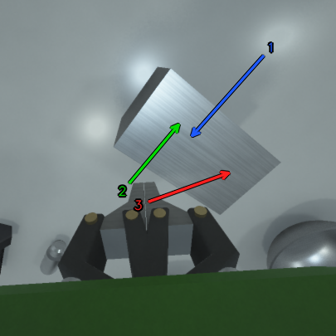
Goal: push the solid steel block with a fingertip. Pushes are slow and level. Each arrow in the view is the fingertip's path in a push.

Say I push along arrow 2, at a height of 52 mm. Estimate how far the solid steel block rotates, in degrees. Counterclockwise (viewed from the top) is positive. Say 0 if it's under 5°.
-38
